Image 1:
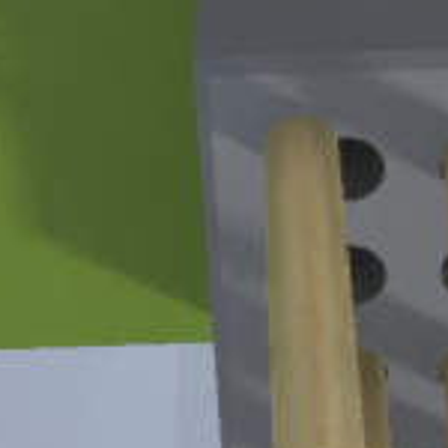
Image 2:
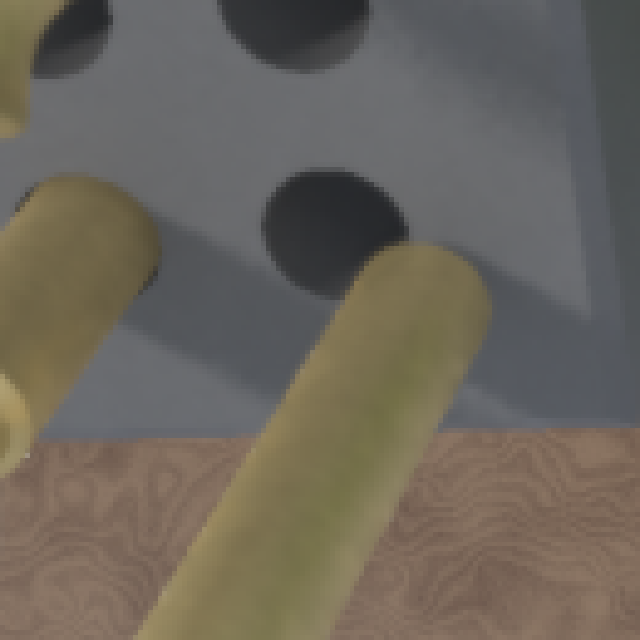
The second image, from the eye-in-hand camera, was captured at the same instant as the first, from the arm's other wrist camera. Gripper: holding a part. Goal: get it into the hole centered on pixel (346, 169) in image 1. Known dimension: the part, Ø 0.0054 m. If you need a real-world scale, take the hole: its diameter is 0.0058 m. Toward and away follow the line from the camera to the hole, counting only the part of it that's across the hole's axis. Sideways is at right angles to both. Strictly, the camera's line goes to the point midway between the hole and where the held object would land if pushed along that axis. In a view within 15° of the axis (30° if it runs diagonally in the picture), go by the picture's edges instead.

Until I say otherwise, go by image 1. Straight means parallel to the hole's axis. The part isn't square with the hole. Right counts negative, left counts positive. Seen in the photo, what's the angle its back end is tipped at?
-2°

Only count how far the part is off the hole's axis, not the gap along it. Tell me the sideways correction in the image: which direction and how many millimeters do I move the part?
Right, 3 mm

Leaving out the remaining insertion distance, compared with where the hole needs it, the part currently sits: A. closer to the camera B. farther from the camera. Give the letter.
A

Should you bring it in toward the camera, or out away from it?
Out away from it
